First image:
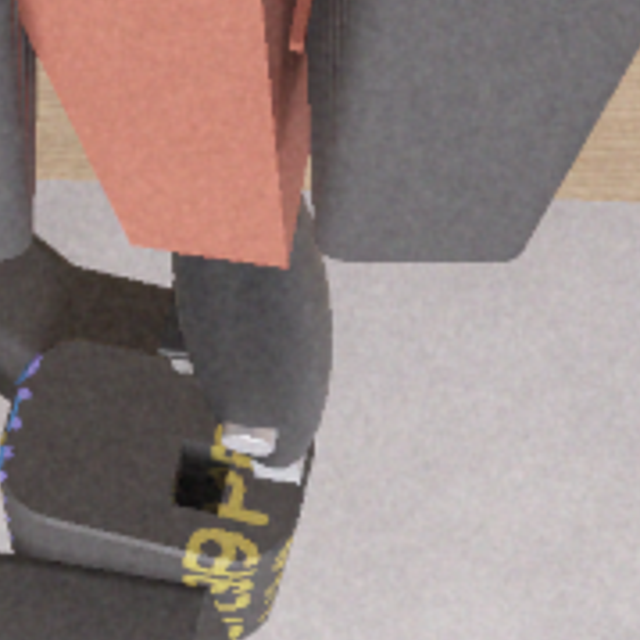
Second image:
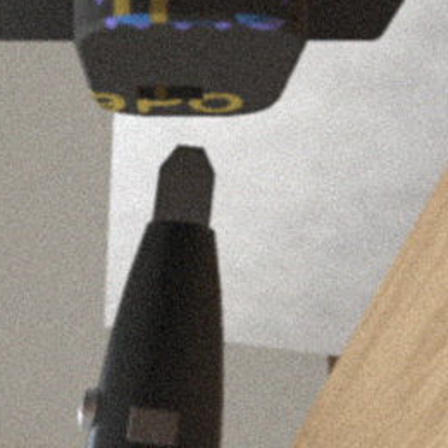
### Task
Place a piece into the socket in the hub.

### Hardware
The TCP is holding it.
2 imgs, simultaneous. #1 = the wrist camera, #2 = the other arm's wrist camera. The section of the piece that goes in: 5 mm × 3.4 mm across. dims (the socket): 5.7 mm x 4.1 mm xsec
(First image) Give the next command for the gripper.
Swing the piece's rear end 8° right and 7° away from the camera, pivoting on its tip. Twist it 2° clockwise, as seen from its rear end. Shift the piece 6.3 mm left and 1.5 mm towards the camera. Then slide it straight in.
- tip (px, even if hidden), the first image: [285, 458]
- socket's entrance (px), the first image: [201, 476]
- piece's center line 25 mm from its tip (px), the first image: [263, 348]
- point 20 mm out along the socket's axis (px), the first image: [214, 372]
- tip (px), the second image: [190, 148]
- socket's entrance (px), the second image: [170, 93]
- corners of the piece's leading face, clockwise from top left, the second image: [177, 143], [204, 146], [203, 152], [178, 150]
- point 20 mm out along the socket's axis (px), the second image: [170, 336]
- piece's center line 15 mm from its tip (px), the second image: [170, 313]
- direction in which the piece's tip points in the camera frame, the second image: [0.12, -0.96, 0.27]
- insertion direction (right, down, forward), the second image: [0.00, -0.99, 0.15]
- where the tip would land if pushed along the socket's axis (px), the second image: [190, 112]
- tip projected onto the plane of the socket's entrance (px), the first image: [282, 473]
